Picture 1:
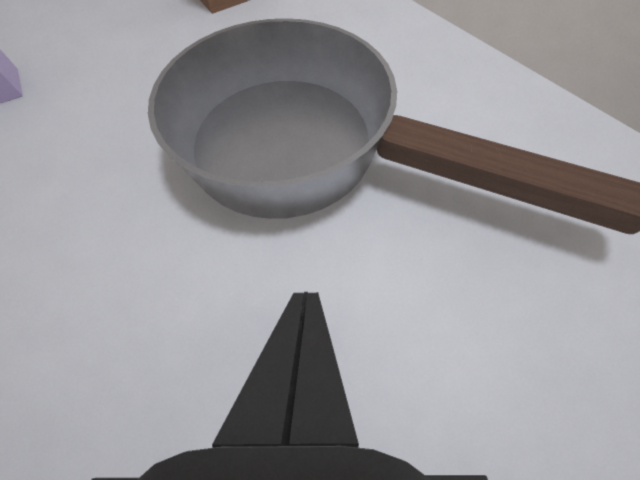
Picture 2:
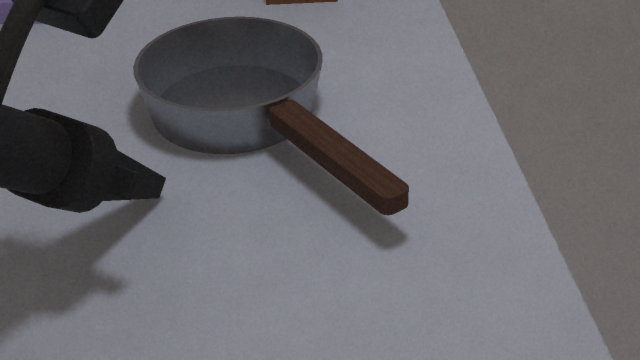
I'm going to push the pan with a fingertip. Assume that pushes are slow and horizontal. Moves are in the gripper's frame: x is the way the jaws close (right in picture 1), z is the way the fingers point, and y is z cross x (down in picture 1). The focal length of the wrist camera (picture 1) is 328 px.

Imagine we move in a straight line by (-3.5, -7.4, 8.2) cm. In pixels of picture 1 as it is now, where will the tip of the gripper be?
(256, 145)

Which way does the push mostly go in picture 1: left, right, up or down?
up

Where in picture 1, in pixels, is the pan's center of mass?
(293, 129)

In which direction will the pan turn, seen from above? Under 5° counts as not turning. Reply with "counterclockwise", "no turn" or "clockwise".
clockwise

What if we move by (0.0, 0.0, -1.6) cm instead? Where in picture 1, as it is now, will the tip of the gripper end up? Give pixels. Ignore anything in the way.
(304, 322)

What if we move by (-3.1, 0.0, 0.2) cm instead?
(248, 303)
